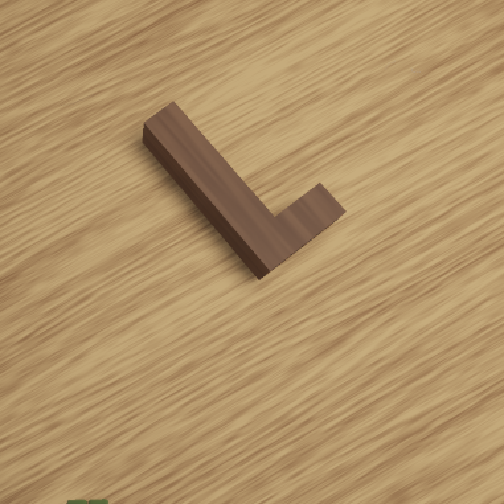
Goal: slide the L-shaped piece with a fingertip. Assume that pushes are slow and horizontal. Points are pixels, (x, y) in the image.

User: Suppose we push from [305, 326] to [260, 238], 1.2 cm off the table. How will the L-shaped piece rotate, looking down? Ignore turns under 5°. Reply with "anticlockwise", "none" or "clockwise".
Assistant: none
